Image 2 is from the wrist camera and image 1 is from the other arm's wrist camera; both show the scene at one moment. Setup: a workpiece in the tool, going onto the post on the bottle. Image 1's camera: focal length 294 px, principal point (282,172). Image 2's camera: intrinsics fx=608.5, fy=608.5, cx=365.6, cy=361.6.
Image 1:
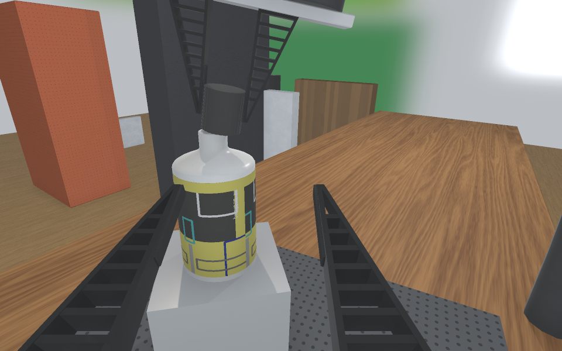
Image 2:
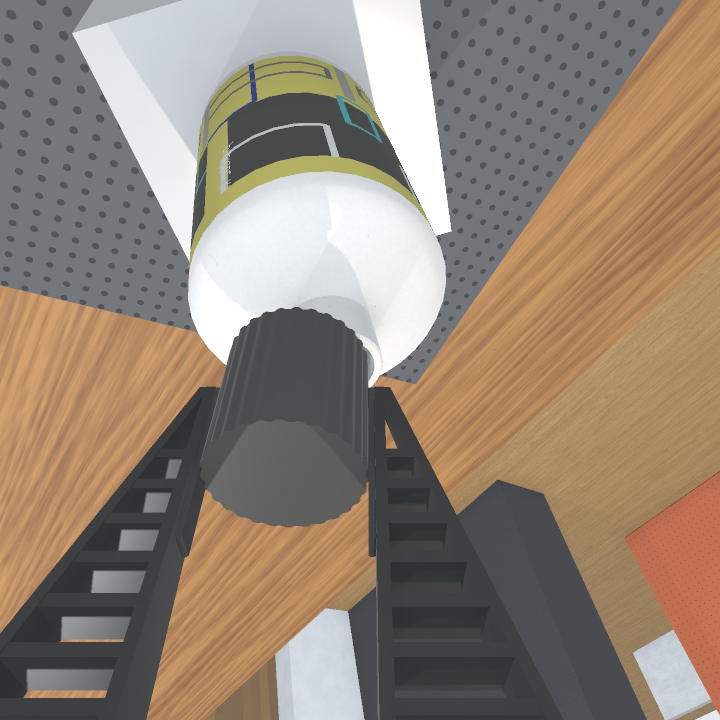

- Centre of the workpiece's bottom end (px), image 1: (220,129)
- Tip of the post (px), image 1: (212,130)
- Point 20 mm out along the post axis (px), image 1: (210,98)
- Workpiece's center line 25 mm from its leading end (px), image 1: (225,88)
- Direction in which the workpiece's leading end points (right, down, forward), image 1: [-0.19, 0.90, 0.40]
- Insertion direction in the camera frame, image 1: [-0.02, 0.93, 0.37]
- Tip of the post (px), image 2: (334,370)
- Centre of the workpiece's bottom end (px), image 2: (299,363)
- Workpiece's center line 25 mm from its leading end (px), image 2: (284,476)
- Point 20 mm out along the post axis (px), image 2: (351,455)
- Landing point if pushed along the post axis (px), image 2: (298,354)
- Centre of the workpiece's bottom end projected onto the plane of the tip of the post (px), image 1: (221,132)
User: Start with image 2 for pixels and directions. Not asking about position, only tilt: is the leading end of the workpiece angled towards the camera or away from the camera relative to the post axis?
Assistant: Away
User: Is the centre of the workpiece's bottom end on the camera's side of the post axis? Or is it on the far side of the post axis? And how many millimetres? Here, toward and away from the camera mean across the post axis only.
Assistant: Camera's side, 5.1 mm
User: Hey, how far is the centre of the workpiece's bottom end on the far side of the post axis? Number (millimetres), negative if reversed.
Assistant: -5.1
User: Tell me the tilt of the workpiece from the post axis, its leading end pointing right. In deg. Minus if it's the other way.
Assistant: +9.5
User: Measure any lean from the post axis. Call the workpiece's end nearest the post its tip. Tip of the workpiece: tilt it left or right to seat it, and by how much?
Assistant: Left by 9.5°
